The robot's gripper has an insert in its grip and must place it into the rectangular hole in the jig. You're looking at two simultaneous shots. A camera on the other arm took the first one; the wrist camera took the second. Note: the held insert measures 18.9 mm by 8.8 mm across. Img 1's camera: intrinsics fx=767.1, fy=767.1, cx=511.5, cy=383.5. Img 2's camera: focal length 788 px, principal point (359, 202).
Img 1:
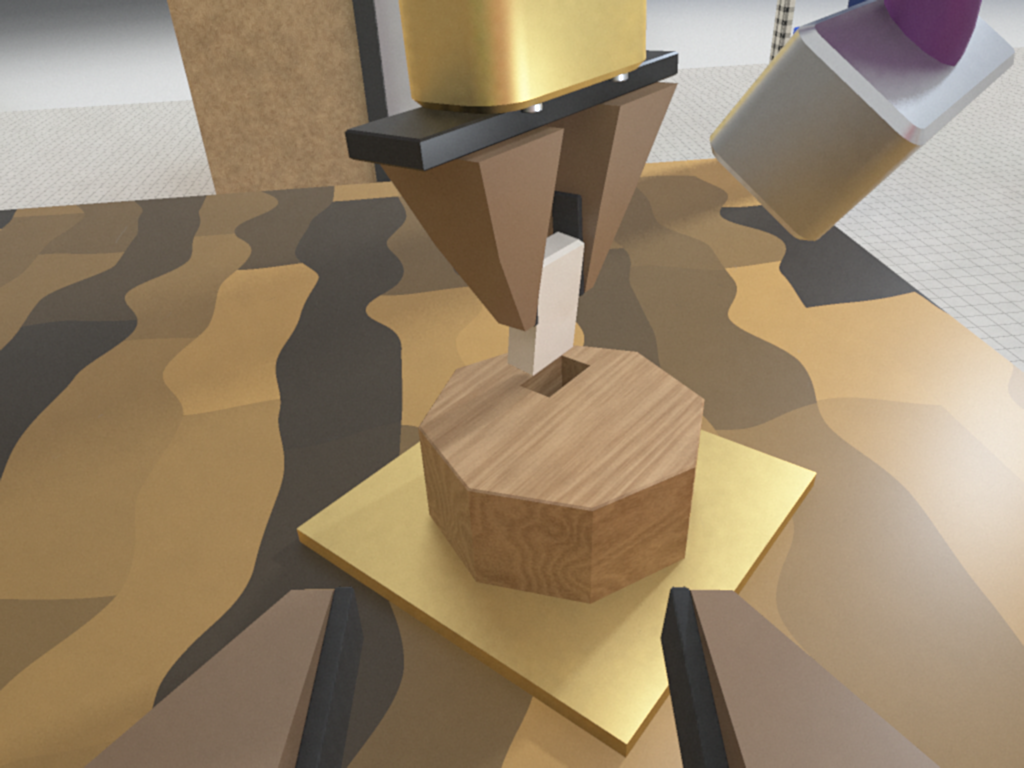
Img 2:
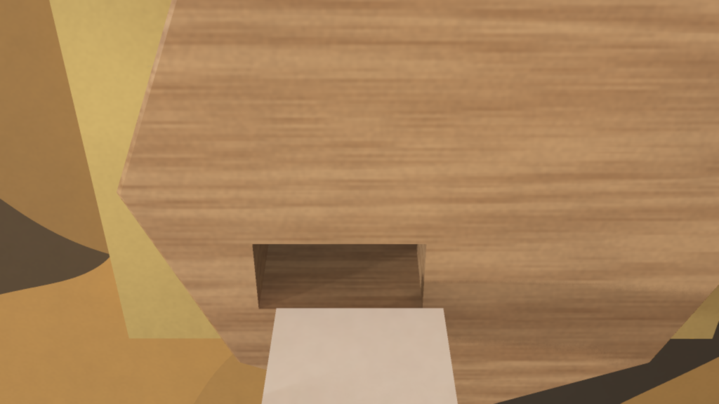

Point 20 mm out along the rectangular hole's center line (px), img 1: (555, 313)
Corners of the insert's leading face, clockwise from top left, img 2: (287, 310), (431, 310), (429, 354), (290, 354)
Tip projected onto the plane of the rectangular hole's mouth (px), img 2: (359, 299)
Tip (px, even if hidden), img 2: (359, 332)
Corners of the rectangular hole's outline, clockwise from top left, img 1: (519, 385), (561, 355), (590, 365), (549, 397)

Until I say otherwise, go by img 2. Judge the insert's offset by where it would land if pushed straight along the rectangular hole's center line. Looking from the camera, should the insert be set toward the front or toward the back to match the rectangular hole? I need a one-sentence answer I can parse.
It should be set toward the front.

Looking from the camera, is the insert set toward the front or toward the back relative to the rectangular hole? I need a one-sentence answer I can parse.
It is set toward the back.
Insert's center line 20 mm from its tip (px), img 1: (545, 296)
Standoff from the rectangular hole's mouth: 6 mm
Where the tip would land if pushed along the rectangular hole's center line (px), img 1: (540, 375)
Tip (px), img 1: (540, 358)

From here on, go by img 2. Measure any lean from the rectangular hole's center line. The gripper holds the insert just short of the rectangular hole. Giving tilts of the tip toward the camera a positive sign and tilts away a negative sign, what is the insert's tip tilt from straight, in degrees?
-6°

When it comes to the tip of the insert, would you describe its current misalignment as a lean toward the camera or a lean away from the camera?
Away
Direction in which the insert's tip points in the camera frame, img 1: [-0.04, 0.80, 0.59]
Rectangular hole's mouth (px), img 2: (340, 277)
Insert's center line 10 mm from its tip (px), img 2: (359, 391)
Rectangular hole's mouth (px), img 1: (555, 375)
